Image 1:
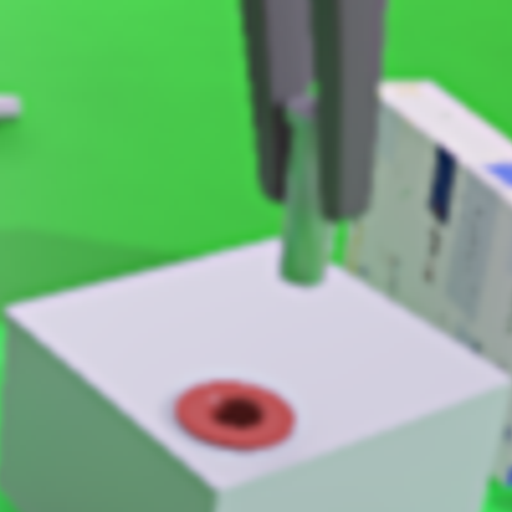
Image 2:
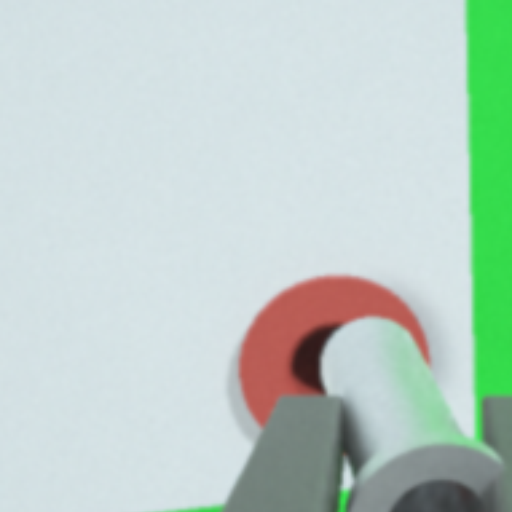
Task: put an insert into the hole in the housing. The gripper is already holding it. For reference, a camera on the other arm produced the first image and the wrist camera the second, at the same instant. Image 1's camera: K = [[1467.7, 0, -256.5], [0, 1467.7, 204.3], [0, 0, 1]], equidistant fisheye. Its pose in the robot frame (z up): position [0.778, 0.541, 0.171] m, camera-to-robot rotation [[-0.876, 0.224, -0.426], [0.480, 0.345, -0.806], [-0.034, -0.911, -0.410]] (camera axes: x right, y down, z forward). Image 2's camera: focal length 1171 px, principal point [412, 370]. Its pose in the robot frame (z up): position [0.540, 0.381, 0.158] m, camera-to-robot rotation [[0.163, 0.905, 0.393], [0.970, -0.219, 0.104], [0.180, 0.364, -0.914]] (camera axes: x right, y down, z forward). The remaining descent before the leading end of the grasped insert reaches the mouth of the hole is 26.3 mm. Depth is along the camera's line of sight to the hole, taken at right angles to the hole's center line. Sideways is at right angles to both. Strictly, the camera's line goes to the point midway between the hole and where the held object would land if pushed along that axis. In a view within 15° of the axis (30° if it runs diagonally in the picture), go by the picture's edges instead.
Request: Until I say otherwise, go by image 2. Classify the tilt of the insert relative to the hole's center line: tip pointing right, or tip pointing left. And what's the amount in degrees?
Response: 0 degrees
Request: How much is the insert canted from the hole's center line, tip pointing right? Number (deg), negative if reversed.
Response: 0
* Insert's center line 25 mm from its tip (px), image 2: [417, 478]
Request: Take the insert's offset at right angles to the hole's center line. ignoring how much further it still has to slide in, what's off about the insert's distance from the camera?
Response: it's too close
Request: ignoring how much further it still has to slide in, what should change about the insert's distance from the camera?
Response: make it farther
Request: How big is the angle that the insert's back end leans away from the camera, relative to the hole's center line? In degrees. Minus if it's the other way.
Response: 0
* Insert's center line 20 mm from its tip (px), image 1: [314, 175]
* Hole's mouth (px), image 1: [235, 411]
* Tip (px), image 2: [370, 364]
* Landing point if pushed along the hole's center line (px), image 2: [337, 285]
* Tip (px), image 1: [301, 276]
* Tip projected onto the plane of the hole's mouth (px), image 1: [282, 399]
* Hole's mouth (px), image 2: [336, 370]
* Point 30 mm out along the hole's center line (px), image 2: [372, 480]
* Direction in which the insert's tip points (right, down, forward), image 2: [-0.18, -0.36, 0.91]
